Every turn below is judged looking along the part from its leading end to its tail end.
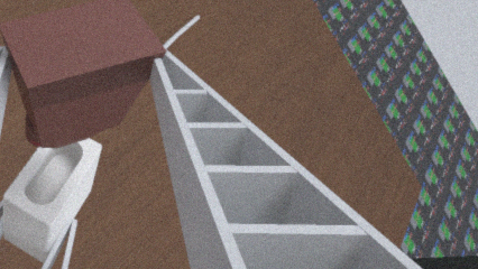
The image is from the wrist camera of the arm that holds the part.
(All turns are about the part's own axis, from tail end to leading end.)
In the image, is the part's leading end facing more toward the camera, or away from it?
Away
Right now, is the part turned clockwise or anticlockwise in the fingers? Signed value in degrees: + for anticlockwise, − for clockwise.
-23
